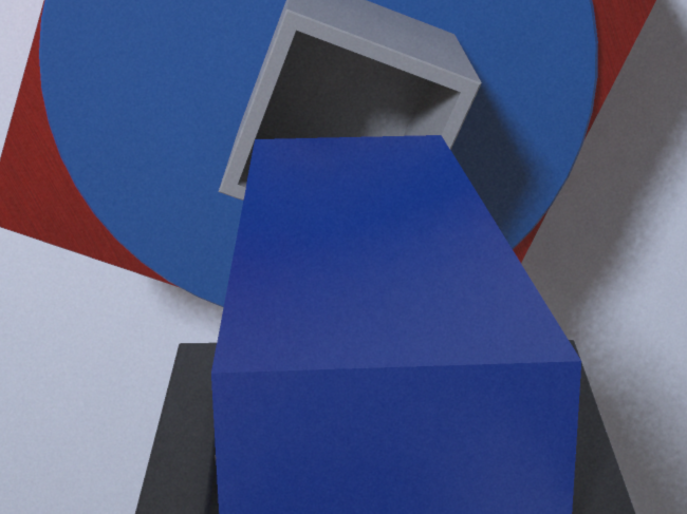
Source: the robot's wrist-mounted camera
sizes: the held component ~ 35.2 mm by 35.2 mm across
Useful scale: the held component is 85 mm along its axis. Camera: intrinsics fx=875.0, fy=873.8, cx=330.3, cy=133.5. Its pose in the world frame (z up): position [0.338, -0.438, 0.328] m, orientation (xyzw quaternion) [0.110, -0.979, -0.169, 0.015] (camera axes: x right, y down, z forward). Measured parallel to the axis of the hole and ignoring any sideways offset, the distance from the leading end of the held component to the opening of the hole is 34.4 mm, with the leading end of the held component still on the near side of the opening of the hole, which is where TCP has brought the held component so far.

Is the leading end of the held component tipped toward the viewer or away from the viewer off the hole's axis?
away

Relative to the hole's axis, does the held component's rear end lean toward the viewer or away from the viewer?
toward

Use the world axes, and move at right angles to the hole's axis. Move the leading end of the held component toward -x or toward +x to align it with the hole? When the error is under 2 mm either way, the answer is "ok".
ok

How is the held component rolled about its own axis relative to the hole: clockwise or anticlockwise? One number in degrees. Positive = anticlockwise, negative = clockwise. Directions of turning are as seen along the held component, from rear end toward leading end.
22

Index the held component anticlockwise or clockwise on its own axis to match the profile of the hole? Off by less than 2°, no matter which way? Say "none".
clockwise

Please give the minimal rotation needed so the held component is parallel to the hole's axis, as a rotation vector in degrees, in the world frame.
[-5, 1, 0]

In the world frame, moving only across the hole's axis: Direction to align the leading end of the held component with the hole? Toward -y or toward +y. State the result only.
-y

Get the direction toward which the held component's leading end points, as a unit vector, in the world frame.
[0.02, 0.09, -1.00]

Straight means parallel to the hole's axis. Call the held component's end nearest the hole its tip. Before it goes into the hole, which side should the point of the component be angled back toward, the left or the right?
It should be angled back toward the right.

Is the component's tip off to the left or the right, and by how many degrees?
The left, 3°

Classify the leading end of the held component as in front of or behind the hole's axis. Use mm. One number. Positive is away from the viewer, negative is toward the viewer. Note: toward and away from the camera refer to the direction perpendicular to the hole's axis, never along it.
5.2

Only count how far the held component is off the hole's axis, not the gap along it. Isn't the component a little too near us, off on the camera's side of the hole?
No

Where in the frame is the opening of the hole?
(346, 139)

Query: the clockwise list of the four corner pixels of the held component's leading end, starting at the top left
(254, 139), (441, 134), (438, 305), (261, 310)

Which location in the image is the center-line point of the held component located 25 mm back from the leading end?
(357, 278)

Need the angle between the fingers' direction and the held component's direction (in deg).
24°

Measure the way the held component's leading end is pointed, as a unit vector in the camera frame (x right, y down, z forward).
[-0.04, -0.25, 0.97]

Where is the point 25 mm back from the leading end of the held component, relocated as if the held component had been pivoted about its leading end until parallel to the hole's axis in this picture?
(351, 289)

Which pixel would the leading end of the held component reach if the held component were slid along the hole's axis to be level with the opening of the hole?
(347, 160)
